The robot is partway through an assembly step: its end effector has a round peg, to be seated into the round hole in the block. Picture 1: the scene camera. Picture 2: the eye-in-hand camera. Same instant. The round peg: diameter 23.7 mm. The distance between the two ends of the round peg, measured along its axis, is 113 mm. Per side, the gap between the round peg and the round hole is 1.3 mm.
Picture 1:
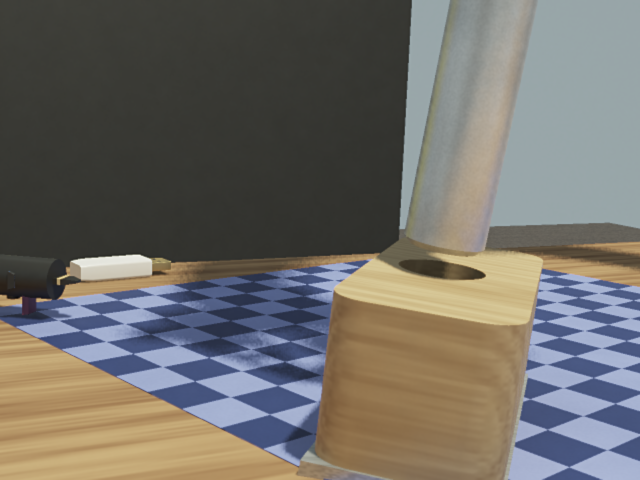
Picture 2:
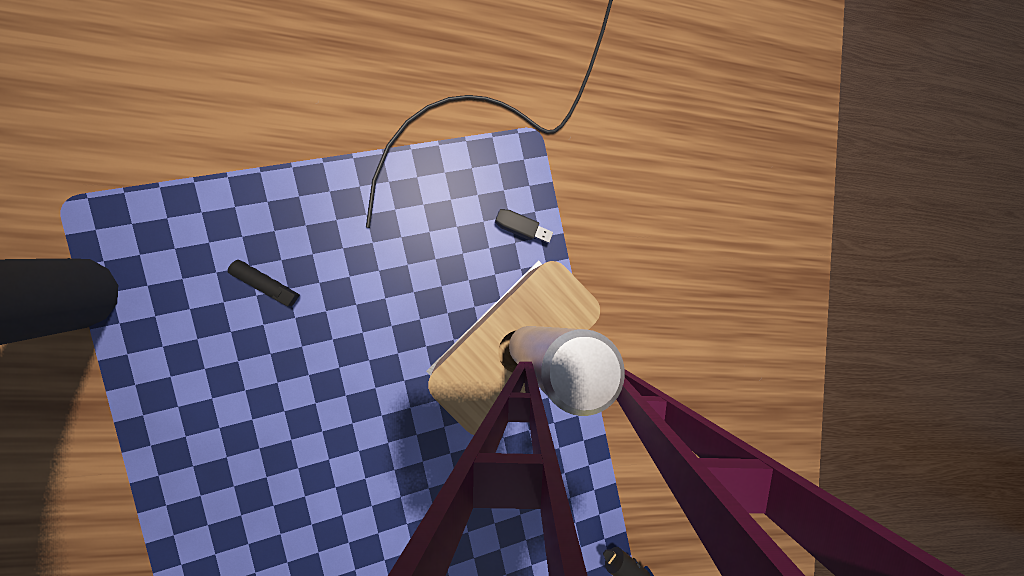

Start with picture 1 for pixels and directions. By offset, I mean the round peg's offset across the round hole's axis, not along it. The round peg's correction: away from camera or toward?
Away from the camera.
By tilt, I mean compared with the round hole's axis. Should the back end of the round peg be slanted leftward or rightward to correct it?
It should be slanted leftward.
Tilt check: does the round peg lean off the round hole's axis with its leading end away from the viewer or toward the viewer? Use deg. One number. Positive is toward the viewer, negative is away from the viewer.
-0.6
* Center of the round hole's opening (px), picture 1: [442, 269]
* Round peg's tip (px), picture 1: [442, 247]
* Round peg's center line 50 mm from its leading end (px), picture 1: [478, 75]
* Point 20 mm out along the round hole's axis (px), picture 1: [451, 203]
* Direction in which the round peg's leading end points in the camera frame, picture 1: [-0.17, 0.97, 0.19]
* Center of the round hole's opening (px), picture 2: [519, 351]
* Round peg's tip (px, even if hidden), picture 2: [528, 346]
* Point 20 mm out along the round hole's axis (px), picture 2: [525, 356]
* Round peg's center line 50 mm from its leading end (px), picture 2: [544, 353]
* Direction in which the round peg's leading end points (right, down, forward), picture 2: [-0.07, 0.10, 0.99]
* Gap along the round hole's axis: 8 mm
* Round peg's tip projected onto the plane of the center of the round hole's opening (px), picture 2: [526, 344]
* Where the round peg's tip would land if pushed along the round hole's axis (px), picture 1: [439, 272]
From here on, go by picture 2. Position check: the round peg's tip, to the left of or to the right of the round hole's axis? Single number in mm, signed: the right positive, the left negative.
4
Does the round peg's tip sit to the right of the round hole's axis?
Yes
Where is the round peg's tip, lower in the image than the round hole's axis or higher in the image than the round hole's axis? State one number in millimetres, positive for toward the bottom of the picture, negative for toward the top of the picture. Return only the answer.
-4
